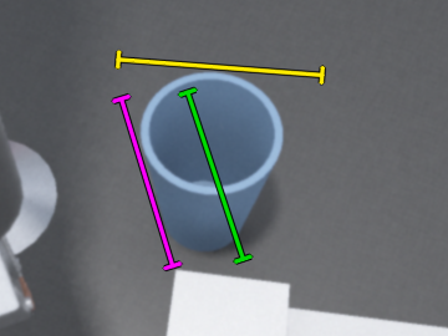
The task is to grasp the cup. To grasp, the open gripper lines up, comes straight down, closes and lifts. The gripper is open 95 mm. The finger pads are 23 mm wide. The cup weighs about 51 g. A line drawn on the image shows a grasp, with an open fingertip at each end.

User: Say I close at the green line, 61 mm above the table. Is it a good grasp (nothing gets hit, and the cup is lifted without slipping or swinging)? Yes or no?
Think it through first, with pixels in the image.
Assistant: Open fingertips: [187, 92] and [243, 259]
Way in: clear.
The fingers overlap it by 29 mm from their tips.
Width at the pads: 60 mm
Once gripped, the pads press on it head-on.
Weight: about 51 g
Center of mass: [207, 178], 1 mm horizontally from the middle of where it's gripped
The pads can hold that.
Answer: Yes
